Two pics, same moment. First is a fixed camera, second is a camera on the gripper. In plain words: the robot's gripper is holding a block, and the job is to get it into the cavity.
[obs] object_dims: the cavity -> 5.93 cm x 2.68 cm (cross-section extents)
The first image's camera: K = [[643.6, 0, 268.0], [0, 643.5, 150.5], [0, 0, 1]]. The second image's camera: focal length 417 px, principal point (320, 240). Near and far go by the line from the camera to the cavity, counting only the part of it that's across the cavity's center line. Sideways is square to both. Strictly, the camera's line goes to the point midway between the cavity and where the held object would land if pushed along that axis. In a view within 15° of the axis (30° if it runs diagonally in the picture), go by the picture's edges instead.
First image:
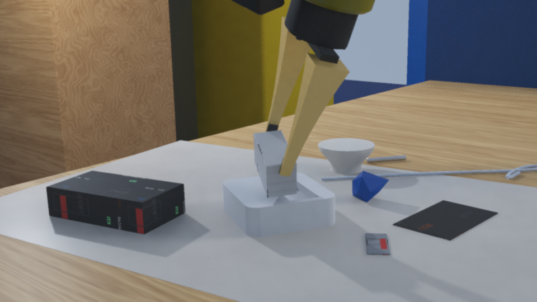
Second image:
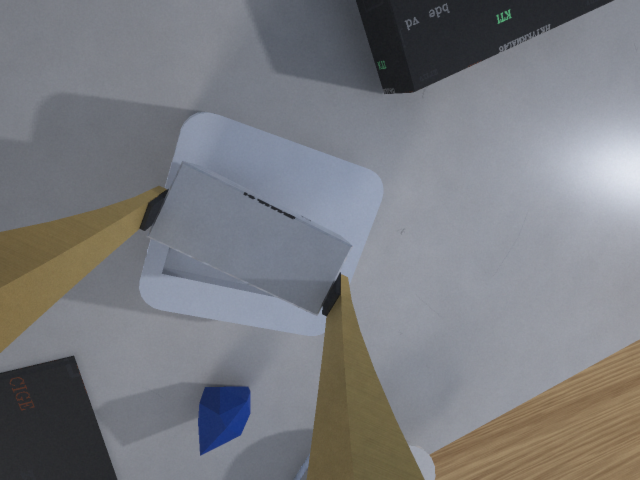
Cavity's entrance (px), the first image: (291, 189)
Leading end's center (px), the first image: (274, 178)
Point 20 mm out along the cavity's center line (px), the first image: (291, 167)
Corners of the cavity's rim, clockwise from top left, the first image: (266, 181), (293, 178), (319, 196), (290, 200)
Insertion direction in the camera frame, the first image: [0.02, 0.97, 0.24]
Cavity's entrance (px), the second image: (243, 259)
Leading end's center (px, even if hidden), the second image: (258, 231)
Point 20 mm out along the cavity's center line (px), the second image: (251, 277)
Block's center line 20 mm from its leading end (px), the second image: (254, 237)
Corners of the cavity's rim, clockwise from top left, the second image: (179, 210), (318, 247), (298, 302), (161, 273)
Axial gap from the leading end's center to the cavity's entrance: 12.3 mm
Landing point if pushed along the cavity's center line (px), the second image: (253, 223)
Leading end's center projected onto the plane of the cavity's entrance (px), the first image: (275, 191)
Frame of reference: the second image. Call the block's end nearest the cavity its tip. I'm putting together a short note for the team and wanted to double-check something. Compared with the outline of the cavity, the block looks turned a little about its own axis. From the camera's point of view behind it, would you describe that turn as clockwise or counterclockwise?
Clockwise
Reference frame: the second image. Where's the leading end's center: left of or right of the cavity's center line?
Right
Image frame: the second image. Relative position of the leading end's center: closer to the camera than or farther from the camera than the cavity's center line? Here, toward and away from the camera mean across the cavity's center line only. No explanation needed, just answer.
Closer
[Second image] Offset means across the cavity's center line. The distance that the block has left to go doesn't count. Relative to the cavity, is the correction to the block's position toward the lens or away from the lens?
Away from the lens
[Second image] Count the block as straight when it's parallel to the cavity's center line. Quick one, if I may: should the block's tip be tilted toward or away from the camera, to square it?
Toward
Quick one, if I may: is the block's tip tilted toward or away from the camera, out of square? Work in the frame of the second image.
Away
